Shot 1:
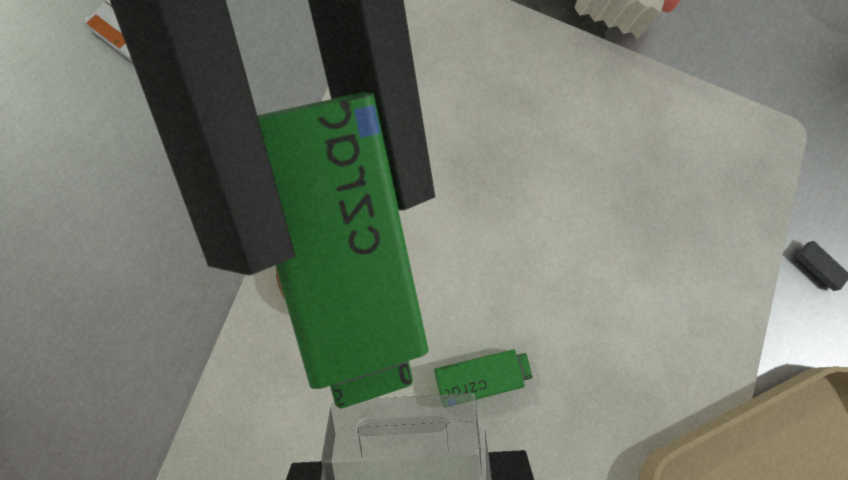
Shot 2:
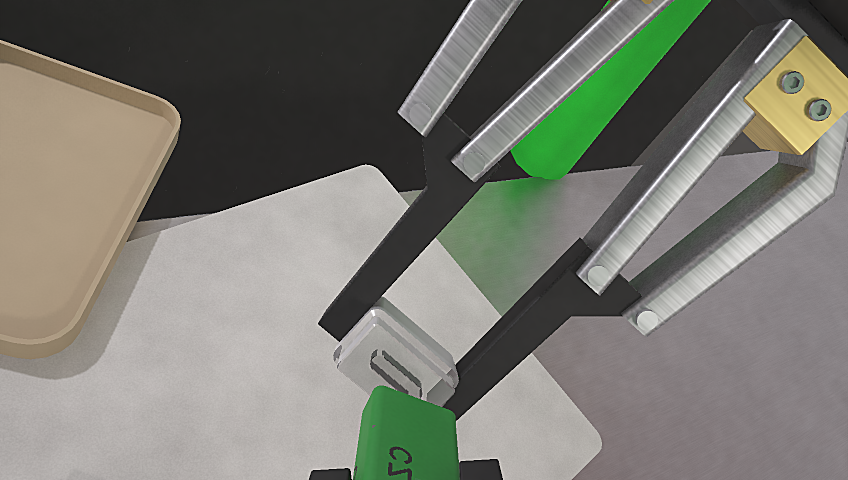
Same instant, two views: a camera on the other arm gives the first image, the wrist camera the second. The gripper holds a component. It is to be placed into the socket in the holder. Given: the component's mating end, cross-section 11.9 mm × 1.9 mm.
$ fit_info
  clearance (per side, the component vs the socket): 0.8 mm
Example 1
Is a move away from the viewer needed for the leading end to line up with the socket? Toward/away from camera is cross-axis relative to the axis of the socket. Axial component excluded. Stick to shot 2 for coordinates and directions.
No
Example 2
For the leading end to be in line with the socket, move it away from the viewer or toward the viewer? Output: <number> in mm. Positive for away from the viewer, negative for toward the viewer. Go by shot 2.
-2.1
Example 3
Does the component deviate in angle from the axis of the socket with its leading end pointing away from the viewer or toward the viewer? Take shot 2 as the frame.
Toward
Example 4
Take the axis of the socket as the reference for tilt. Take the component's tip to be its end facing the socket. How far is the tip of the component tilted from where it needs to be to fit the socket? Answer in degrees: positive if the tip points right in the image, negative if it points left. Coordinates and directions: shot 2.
+2.2°
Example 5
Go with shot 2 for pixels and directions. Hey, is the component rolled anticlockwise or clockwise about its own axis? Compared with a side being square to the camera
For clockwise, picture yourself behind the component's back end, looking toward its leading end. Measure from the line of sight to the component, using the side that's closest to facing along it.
Clockwise
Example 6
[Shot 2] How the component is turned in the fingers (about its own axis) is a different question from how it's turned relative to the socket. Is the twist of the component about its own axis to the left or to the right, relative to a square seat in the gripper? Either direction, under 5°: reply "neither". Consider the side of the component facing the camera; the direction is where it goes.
Right
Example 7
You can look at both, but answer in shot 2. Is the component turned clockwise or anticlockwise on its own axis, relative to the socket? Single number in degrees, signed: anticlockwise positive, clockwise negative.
17.8
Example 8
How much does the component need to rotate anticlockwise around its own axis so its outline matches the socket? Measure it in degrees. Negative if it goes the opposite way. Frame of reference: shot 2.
-17.8
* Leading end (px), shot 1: [375, 394]
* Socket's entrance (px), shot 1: [401, 424]
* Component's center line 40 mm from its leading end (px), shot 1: [307, 123]
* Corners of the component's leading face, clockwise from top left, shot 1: [337, 403], [409, 380], [412, 385], [339, 409]
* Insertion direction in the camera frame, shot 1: [0.06, 0.87, 0.49]
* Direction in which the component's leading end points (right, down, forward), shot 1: [0.19, 0.94, 0.30]
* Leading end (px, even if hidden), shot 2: [409, 399]
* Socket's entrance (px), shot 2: [396, 379]
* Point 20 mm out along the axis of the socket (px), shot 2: [396, 414]
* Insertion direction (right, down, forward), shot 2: [-0.06, -0.13, 0.99]
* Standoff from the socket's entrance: 6.3 mm
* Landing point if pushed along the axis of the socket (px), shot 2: [408, 388]
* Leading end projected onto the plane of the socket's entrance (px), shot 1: [379, 426]
